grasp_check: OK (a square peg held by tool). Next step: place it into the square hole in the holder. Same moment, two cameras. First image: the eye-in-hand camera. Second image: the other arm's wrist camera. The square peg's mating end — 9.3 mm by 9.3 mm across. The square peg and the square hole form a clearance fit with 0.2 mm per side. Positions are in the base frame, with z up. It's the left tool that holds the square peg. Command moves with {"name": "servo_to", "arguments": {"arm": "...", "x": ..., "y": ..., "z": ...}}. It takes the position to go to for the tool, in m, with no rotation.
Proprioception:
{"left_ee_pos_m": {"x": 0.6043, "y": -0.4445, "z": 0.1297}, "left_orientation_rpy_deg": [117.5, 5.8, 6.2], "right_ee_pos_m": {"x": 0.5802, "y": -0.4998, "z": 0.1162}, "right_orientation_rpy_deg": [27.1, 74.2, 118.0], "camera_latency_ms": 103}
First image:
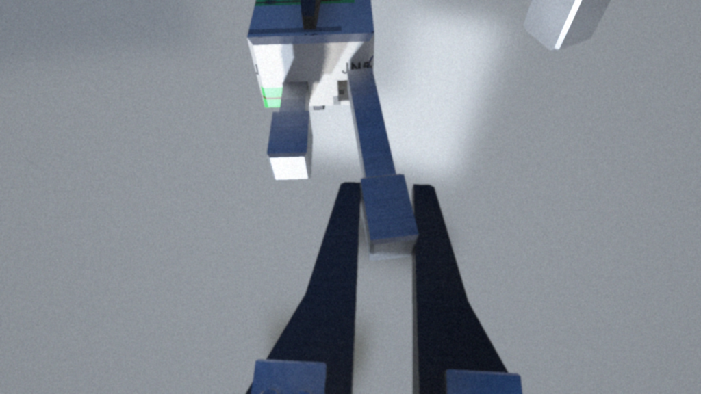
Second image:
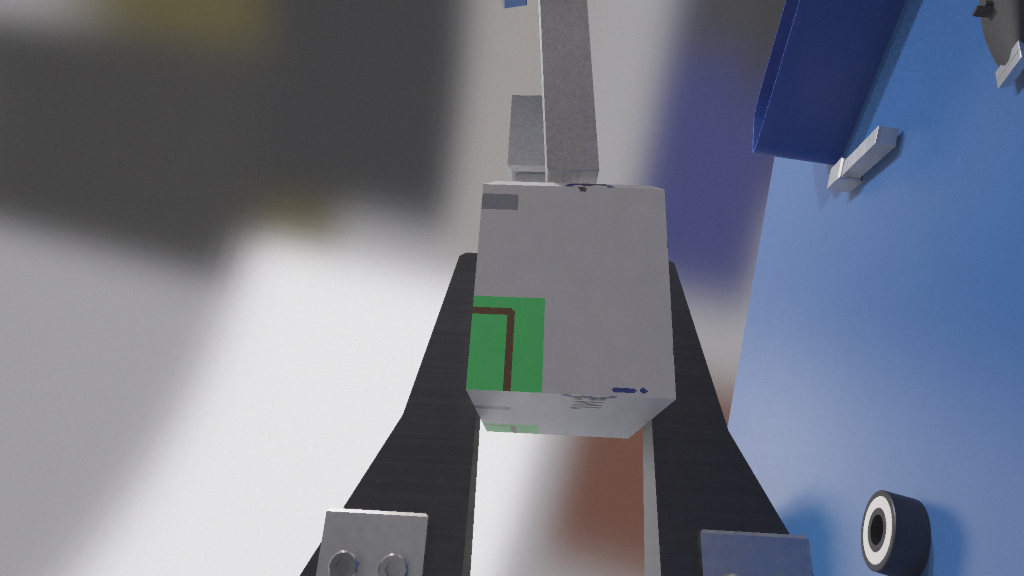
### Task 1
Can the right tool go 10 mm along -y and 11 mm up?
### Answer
{"name": "servo_to", "arguments": {"arm": "right", "x": 0.5802, "y": -0.5098, "z": 0.1272}}
